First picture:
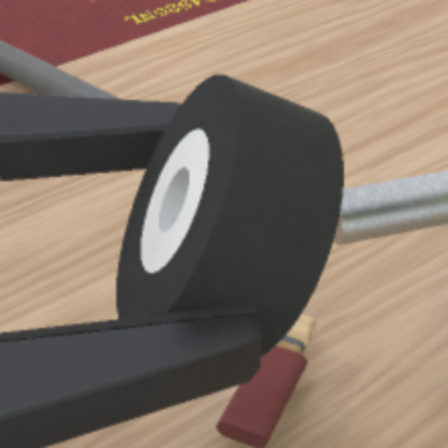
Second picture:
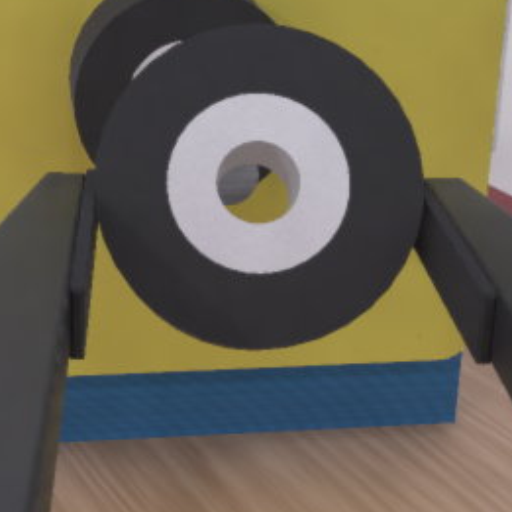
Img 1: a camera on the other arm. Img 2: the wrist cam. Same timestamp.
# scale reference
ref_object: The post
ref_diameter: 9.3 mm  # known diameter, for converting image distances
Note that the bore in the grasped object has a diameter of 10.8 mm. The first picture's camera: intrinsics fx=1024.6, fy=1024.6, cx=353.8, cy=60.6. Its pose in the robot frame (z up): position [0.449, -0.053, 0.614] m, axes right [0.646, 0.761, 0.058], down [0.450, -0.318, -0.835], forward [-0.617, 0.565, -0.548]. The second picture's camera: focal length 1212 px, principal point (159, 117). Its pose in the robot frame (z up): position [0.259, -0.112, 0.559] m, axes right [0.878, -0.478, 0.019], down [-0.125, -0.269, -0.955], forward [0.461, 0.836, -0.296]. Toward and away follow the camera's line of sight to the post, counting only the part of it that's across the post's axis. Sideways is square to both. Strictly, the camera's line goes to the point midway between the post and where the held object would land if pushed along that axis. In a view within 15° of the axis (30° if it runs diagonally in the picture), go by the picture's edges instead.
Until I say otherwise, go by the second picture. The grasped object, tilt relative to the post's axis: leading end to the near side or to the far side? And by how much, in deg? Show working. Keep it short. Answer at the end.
Leading end at (250, 201)
10 mm back along its center line: (254, 191)
If it were straight, that would be at (265, 227)
The difference has a component of 32.8 px to the near side
At about 6.71 px/mm, that's 32.8 / 6.71 = 4.9 mm
Its back end leans asin(4.9 / 10) = 29° that way, so its leading end points to the far side
So: Far side, 29°

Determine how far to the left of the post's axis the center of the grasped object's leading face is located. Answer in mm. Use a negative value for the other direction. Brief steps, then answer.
Leading end at (250, 201), post at (228, 177)
Gap along the axis ≈ 10.3 mm
Pushed straight on, it lands at (237, 176)
Its miss has a component of 8.4 px right
Scale that way ≈ 6.58 px/mm
Offset = 8.4 / 6.58 = 1.3 mm
So: -1.3
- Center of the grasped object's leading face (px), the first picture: (277, 234)
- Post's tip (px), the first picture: (334, 218)
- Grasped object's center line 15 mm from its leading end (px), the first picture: (195, 206)
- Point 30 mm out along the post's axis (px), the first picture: (156, 251)
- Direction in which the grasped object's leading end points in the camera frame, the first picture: [0.84, 0.36, 0.41]
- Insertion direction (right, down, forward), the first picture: [0.95, -0.13, 0.30]
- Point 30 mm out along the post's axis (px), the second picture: (269, 257)
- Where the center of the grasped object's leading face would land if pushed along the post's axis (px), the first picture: (336, 223)
